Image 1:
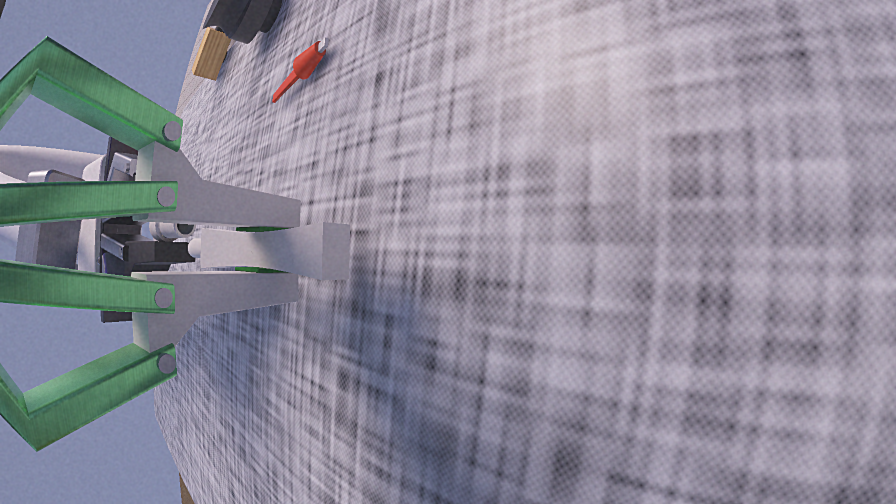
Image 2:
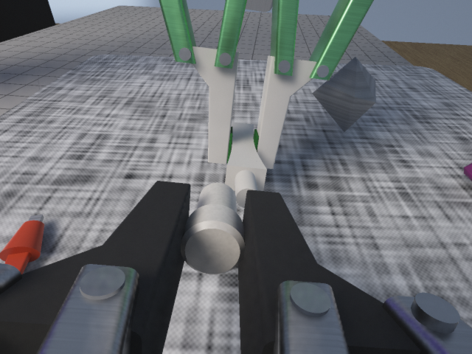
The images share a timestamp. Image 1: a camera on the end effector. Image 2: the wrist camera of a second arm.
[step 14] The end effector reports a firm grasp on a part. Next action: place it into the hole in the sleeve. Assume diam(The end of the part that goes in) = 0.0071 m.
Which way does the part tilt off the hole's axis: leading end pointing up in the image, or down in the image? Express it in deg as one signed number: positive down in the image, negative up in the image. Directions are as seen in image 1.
0.2

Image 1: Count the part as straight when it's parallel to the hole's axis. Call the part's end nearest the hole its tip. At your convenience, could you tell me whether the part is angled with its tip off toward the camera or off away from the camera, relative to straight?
Away

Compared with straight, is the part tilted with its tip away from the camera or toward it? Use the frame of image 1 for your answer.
It's tilted with its tip away from the camera.

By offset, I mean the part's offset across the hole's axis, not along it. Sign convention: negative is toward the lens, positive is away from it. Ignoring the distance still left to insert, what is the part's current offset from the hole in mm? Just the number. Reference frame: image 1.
1.5

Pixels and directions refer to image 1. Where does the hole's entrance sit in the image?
[185, 224]

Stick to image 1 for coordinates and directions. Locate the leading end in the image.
[195, 248]

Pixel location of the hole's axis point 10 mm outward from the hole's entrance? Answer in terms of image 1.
[197, 223]

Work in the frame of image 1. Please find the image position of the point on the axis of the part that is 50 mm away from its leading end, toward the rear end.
[269, 249]

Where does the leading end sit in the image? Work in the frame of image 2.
[247, 198]

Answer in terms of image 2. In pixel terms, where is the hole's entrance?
[217, 198]

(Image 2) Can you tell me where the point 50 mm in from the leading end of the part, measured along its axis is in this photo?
[242, 147]

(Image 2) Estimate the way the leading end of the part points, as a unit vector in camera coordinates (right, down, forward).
[0.01, 0.41, -0.91]

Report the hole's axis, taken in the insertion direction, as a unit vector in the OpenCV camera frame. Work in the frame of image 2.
[0.01, 0.37, -0.93]

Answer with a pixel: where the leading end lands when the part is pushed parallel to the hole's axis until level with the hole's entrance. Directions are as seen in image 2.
[248, 208]

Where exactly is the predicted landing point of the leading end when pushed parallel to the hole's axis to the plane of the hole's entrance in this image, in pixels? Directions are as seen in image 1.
[188, 247]

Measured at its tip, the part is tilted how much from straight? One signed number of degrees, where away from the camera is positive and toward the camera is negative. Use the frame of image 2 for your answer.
+2.0°

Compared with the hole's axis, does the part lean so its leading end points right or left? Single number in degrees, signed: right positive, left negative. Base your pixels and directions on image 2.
-0.1

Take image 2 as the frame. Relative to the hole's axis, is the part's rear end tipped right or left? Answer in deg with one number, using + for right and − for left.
0.1
